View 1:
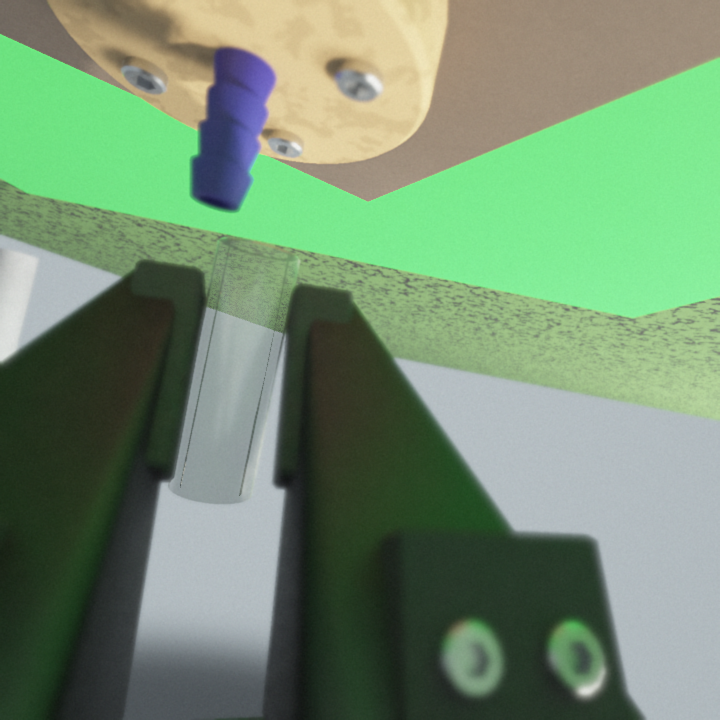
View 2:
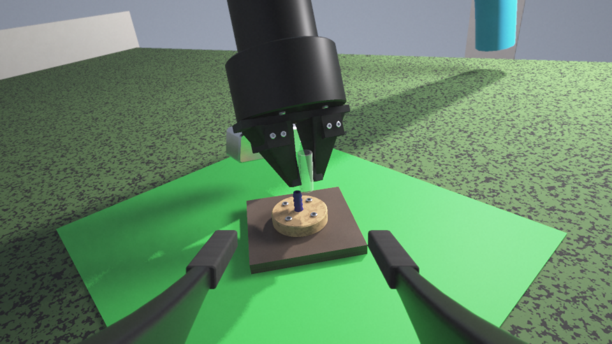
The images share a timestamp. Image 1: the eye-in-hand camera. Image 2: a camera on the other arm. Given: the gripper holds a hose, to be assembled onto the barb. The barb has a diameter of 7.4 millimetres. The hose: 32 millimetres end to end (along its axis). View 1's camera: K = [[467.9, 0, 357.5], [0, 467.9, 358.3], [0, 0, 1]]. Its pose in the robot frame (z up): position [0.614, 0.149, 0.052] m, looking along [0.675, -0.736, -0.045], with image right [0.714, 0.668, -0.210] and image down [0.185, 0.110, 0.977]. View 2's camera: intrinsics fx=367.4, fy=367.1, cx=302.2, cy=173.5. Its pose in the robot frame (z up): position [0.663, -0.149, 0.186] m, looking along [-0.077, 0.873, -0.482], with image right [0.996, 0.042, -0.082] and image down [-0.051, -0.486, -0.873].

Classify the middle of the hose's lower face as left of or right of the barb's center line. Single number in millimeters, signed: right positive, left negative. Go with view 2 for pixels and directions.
7.7
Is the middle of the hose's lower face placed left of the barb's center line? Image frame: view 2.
no
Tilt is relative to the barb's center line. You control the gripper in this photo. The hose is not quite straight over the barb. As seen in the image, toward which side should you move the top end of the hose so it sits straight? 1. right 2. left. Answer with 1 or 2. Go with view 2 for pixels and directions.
2
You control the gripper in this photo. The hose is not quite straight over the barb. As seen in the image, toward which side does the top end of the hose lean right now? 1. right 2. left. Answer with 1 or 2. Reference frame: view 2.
1
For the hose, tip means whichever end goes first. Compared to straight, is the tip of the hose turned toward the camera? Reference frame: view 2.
No
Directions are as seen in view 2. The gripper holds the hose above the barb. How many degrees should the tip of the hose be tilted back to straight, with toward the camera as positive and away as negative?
+2°
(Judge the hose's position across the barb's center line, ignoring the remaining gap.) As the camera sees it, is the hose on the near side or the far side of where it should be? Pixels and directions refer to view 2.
the near side
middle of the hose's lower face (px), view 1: (260, 249)
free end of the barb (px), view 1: (214, 202)
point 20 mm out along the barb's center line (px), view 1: (175, 369)
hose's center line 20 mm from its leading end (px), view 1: (229, 399)
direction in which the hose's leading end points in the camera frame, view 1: [0.20, -0.98, 0.00]
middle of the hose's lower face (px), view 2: (306, 189)
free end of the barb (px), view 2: (296, 192)
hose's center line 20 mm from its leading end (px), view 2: (305, 166)
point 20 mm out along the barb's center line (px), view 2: (294, 169)
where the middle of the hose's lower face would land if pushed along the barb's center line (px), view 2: (306, 192)
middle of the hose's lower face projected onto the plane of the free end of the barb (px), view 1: (264, 228)
